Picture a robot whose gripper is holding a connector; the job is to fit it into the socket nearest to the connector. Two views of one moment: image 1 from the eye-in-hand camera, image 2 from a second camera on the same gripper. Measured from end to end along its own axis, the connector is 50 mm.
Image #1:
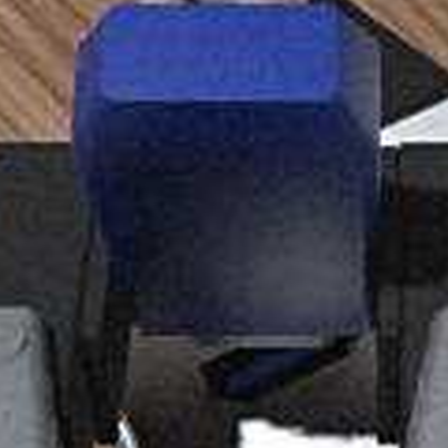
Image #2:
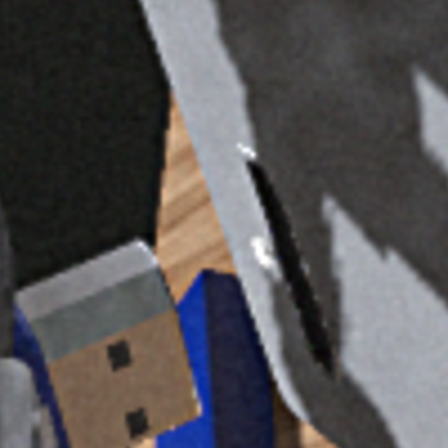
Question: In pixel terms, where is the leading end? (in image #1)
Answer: (261, 322)
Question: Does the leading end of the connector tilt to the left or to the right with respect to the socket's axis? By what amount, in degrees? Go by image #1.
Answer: 0 deg
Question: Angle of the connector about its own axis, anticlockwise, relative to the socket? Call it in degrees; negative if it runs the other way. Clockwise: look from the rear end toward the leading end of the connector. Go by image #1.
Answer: -26
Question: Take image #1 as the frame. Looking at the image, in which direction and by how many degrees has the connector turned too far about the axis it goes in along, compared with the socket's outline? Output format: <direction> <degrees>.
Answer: clockwise 26
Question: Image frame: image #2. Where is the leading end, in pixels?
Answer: (176, 339)
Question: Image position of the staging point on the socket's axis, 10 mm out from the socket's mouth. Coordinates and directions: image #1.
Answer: (282, 318)
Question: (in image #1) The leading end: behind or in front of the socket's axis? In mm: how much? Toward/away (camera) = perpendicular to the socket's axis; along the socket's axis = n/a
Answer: Behind, 0.5 mm
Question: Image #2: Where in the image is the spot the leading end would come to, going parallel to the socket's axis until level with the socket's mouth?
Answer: (296, 287)
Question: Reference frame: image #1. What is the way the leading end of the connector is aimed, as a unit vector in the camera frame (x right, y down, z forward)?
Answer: [0.00, 0.45, 0.89]
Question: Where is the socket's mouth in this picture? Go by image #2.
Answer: (293, 268)
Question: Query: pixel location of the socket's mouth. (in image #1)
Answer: (287, 354)
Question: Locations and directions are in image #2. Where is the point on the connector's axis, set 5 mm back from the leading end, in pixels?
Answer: (103, 371)
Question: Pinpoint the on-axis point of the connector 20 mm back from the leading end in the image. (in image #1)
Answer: (248, 236)
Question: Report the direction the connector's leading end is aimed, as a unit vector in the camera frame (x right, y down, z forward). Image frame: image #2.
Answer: [0.91, -0.38, 0.16]
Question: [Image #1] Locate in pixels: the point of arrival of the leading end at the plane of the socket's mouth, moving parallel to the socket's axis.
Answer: (266, 352)
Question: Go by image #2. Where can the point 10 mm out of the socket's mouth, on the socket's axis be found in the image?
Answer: (149, 332)
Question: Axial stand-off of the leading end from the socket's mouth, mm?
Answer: 8.4 mm
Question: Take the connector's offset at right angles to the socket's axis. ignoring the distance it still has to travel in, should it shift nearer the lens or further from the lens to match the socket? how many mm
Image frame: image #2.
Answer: nearer the lens, 1.4 mm
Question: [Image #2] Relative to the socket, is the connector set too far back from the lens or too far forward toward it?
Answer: Too far back from the lens, 1.4 mm.
